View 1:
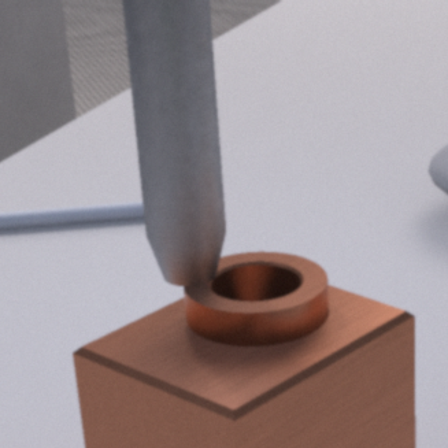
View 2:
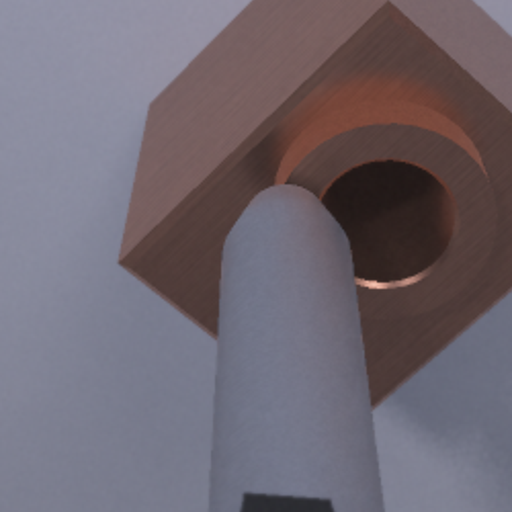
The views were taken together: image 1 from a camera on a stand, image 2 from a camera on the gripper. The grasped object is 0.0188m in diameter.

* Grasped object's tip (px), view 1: (190, 275)

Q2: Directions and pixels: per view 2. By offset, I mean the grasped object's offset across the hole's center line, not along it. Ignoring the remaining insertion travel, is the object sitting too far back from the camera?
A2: No.

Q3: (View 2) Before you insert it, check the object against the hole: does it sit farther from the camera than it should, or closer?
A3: Closer
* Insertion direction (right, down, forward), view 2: [-0.01, -0.35, 0.94]
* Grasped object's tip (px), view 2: (285, 220)
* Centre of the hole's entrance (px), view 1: (255, 280)
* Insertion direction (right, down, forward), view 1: [0.00, 0.88, 0.48]

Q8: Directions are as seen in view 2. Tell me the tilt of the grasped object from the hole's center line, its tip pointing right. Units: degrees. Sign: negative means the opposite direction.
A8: 0
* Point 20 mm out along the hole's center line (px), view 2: (398, 295)
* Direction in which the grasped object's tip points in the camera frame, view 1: [0.00, 0.88, 0.48]
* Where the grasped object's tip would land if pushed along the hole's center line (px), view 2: (285, 215)
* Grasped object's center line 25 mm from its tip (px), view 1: (181, 177)
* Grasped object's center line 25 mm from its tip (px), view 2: (288, 312)
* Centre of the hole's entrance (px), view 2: (385, 224)
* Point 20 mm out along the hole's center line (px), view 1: (250, 203)
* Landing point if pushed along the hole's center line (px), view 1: (190, 281)
